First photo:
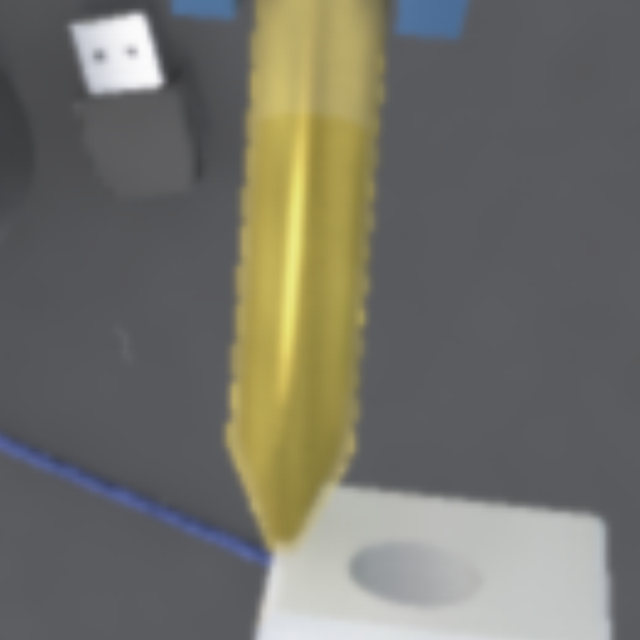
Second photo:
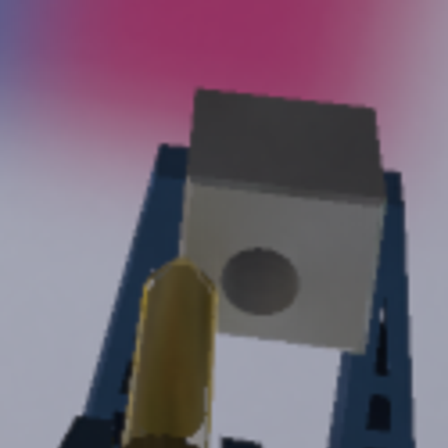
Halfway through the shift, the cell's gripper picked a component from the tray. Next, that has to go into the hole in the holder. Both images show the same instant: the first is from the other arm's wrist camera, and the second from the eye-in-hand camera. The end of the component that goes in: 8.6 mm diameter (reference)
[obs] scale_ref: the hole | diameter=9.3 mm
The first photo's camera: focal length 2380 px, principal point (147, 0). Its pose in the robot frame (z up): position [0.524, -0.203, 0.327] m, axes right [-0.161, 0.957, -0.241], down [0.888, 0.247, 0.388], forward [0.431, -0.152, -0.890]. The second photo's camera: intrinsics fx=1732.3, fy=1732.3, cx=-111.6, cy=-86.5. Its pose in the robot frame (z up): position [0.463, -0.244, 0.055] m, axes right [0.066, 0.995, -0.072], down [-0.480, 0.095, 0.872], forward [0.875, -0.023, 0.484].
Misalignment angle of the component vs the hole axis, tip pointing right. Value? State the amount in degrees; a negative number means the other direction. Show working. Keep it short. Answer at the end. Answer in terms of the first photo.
Tip at (283, 547)
30 mm back along its center line: (312, 140)
If it were straight, that would be at (311, 141)
The difference has a component of 0.5 px right
At about 14.98 px/mm, that's 0.5 / 14.98 = 0.0 mm
Its back end leans asin(0.0 / 30) = 0° that way
=> 0
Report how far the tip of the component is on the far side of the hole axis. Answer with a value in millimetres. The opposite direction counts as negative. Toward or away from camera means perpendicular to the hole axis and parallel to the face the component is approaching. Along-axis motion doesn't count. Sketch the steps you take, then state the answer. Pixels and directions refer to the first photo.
The first photo: tip at (283, 547), hole at (414, 573)
The second photo: tip at (183, 263), hole at (260, 282)
Let g be the gap along the axis, d the offset away from the first photo's camera, and s the offset to the right in the first photo
s ≈ -9.2 mm
In the first photo it looks 0.8 mm out along the axis: 0.88 g + 0.47 d + 0.01 s = 0.8
In the second photo it looks -1.6 mm out along the axis: 0.5 g - 0.86 d + 0.04 s = -1.6
Solving: g = 0.2 mm, d = 1.5 mm
=> 1.5
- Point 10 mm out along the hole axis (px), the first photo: (425, 440)
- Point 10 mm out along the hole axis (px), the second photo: (259, 326)
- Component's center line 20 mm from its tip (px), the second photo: (174, 354)
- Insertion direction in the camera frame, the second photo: [0.21, -0.32, 0.93]
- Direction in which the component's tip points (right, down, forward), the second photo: [0.20, -0.31, 0.93]
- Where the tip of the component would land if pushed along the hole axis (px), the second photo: (183, 263)
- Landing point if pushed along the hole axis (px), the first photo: (283, 549)
